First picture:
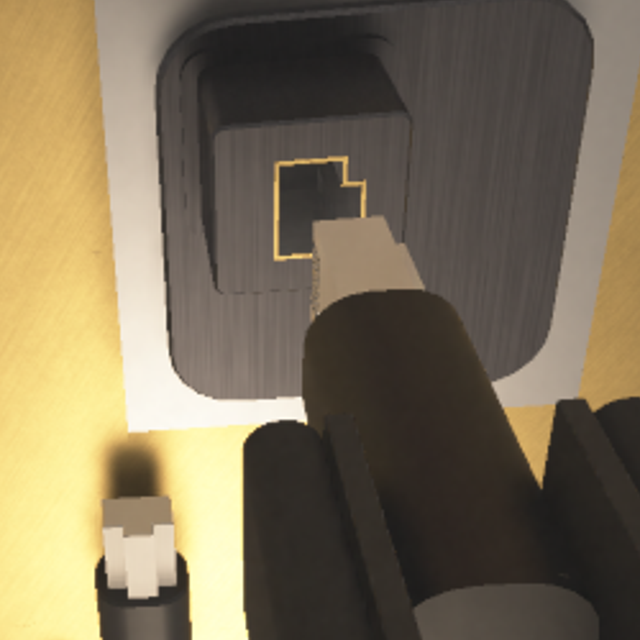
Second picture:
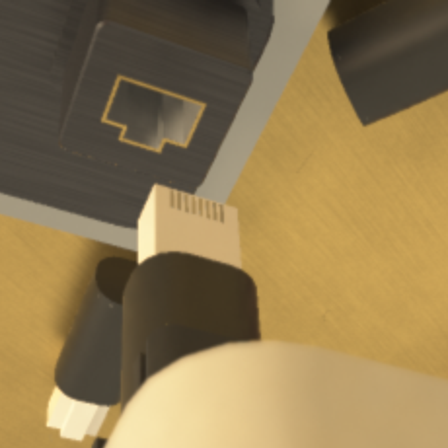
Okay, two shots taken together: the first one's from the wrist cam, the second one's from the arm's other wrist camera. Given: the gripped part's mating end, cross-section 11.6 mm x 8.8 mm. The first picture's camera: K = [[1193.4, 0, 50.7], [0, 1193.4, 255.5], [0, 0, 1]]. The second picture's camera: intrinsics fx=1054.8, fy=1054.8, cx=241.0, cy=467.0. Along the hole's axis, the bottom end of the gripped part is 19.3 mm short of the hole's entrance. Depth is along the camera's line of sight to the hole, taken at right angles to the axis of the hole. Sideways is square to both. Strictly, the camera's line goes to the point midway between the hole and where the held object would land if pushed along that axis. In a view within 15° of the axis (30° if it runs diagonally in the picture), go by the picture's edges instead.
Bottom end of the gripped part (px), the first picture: (345, 267)
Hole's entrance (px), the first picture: (309, 209)
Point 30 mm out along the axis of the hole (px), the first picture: (365, 374)
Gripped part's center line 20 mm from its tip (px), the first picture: (392, 398)
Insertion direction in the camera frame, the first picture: [0.01, -0.54, 0.84]
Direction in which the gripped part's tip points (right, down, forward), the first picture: [0.01, -0.54, 0.84]
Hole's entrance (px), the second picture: (153, 112)
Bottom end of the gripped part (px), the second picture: (187, 213)
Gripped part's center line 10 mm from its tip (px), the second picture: (189, 265)
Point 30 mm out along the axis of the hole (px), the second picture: (153, 258)
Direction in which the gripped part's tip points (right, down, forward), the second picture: [-0.05, -0.81, 0.58]
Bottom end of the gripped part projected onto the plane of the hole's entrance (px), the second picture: (185, 123)
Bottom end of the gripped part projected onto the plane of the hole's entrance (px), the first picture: (311, 172)
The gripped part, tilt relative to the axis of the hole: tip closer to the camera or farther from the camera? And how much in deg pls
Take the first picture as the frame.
0°
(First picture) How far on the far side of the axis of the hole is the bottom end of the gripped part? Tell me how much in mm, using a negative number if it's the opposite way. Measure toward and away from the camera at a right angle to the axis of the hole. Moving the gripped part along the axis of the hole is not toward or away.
-5
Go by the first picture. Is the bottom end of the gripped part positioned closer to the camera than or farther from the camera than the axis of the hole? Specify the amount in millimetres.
5 mm closer
